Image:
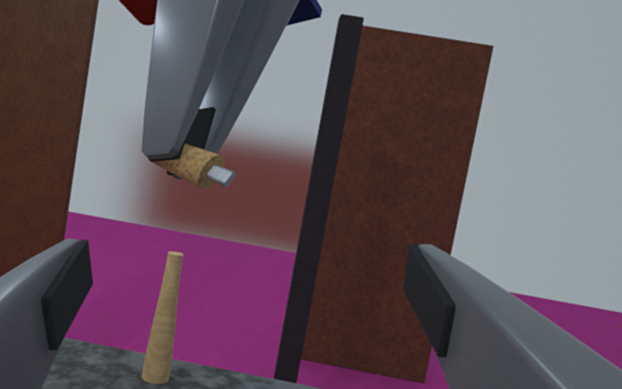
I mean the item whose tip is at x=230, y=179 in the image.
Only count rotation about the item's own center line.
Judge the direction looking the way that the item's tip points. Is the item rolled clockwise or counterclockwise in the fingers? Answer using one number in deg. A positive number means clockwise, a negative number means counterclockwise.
-11
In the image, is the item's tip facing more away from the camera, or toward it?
Toward
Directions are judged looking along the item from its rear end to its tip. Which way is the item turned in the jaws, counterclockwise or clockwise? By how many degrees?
11 degrees counterclockwise
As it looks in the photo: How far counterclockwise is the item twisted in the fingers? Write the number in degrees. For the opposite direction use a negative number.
-11
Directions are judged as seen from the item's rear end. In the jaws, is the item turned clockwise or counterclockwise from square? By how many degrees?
11 degrees counterclockwise
